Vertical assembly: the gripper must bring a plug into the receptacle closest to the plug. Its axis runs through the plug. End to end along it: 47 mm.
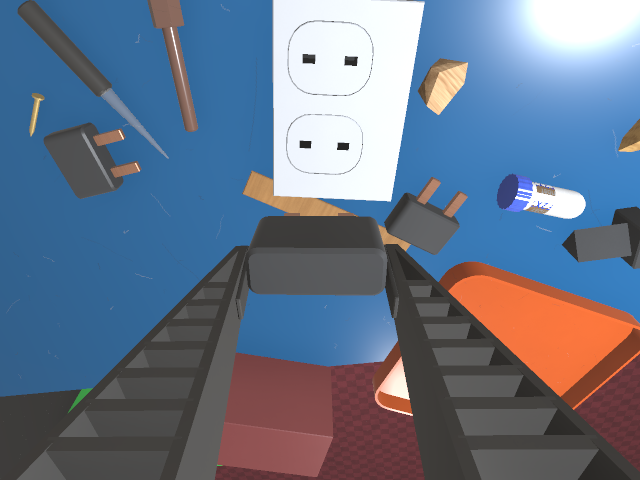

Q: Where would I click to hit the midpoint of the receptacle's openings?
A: [324, 145]

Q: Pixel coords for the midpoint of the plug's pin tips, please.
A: [318, 217]

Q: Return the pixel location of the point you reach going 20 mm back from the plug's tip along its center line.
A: [317, 237]

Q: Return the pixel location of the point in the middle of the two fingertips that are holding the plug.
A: [316, 254]

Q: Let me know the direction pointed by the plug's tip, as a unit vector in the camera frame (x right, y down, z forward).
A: [0.04, -0.42, 0.90]

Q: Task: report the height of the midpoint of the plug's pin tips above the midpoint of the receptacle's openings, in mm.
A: 81.4

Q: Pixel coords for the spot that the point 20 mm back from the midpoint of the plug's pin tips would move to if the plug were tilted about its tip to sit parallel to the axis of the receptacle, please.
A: [319, 243]

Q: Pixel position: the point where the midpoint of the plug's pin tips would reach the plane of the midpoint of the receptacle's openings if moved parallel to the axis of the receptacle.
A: [318, 149]

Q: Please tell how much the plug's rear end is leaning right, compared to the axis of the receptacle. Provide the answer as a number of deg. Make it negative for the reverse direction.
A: -1

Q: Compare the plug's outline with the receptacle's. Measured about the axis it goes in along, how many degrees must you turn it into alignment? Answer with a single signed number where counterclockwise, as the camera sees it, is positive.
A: -4 degrees

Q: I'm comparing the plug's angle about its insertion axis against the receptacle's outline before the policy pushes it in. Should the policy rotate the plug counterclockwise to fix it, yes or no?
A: No.

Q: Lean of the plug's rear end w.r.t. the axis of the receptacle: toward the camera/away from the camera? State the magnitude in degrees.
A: 7° toward

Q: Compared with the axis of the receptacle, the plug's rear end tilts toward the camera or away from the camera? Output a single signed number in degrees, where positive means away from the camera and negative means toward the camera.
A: -7

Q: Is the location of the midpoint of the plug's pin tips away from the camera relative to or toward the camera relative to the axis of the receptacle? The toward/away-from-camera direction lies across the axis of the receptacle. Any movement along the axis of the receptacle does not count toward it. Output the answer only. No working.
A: away

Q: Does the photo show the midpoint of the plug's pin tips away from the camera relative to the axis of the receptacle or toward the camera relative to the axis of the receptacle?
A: away

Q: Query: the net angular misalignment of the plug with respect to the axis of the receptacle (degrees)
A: 7
